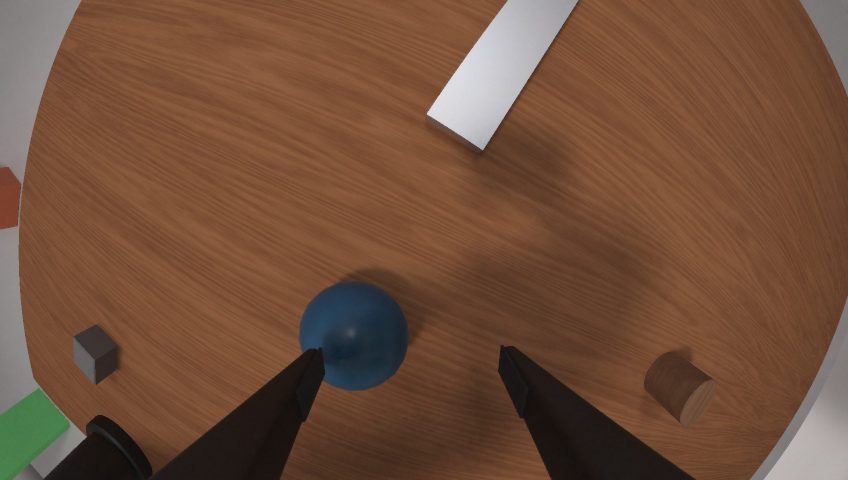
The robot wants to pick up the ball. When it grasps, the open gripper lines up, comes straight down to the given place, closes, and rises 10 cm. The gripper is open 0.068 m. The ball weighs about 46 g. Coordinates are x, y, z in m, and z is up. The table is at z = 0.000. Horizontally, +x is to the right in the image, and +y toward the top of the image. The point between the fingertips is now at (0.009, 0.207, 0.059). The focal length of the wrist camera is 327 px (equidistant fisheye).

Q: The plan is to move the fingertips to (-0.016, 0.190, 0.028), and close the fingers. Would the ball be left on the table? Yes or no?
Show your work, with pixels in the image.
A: Open fingertips: (294, 356) and (430, 359)
Their height above the table: 0.028 m
Way in: clear.
The fingers overlap it by 0.024 m from their tips.
Width at the pads: 0.050 m
Once gripped, the pads press on it about 15° from head-on.
Weight: about 46 g
Center of mass: (353, 335), 0.012 m horizontally from the middle of where it's gripped
The pads can hold that.
Answer: No
